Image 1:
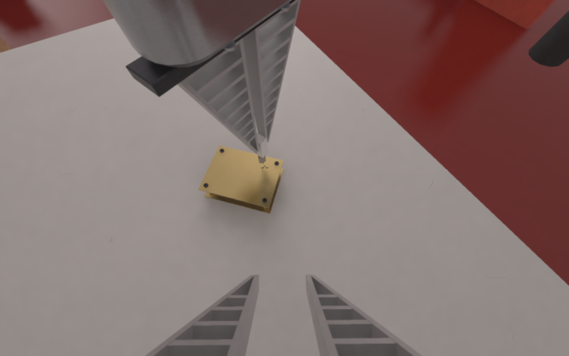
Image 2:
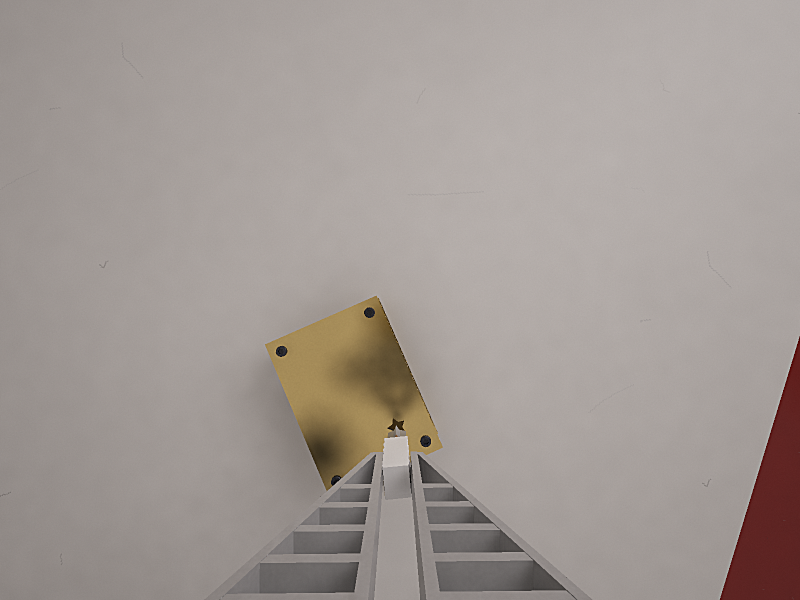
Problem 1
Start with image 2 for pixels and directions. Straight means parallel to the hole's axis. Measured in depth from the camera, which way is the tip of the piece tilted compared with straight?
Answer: Toward the camera
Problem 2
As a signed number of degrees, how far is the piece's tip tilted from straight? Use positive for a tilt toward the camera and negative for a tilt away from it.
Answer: +1.8°
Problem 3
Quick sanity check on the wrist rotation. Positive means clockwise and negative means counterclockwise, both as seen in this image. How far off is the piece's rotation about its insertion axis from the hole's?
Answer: 18.3°
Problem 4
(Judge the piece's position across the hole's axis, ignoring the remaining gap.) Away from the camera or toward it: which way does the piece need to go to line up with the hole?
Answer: away
